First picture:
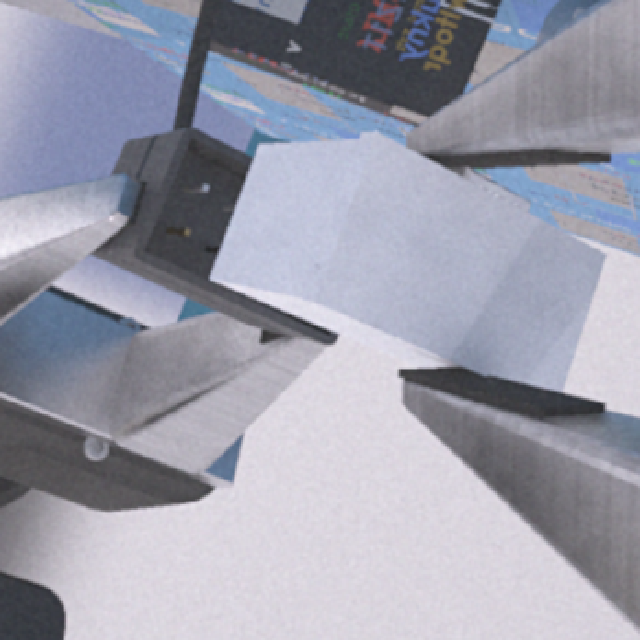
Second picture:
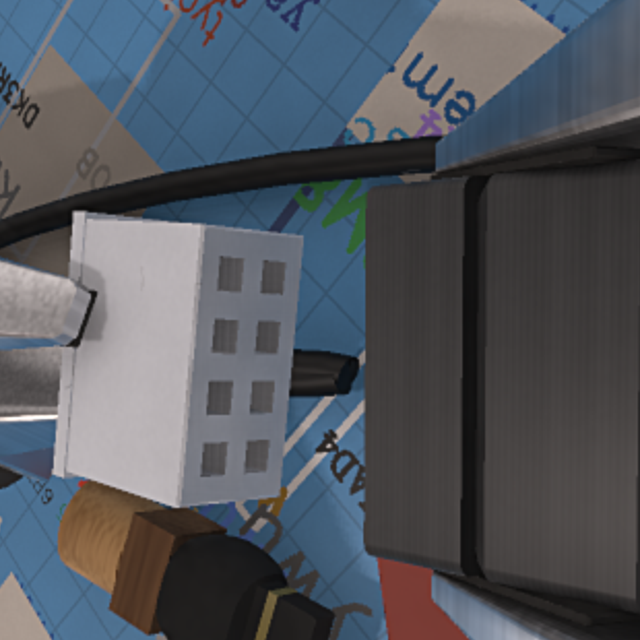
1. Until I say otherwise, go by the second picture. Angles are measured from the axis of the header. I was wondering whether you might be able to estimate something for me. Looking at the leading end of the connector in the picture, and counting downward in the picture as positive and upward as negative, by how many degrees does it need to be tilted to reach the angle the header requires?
-5°
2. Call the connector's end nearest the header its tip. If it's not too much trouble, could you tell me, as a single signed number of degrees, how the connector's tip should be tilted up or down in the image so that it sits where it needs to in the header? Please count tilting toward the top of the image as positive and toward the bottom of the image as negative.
+5°
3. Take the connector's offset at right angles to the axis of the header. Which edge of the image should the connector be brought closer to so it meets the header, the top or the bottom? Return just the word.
top
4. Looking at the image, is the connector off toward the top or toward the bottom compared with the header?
It's off toward the bottom of the image.
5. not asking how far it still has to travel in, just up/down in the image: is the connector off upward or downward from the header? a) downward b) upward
a
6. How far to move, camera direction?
1.9 mm away from the camera.
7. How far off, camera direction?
1.9 mm too close to the camera.
